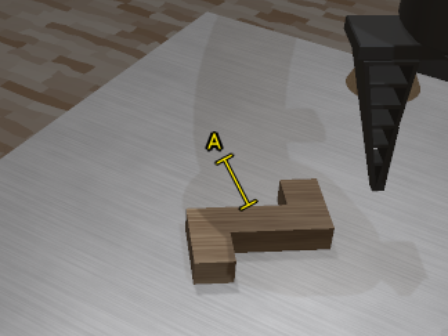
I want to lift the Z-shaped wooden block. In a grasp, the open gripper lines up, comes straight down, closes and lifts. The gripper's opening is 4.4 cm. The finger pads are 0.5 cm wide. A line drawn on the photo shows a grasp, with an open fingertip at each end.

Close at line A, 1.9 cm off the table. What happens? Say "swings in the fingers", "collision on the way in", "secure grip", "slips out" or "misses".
misses
